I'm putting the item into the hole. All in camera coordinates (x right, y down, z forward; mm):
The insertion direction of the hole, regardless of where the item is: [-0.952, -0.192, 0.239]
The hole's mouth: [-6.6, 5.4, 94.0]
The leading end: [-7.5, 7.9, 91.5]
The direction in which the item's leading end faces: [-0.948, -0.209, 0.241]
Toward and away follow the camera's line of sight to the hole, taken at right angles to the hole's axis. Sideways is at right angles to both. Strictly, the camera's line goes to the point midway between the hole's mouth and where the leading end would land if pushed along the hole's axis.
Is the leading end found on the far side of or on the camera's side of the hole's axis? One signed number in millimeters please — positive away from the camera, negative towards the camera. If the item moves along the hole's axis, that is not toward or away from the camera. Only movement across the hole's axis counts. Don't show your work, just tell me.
-2.2

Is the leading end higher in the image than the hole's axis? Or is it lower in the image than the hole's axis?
Lower

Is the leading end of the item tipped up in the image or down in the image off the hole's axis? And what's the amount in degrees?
Up, 1.1°
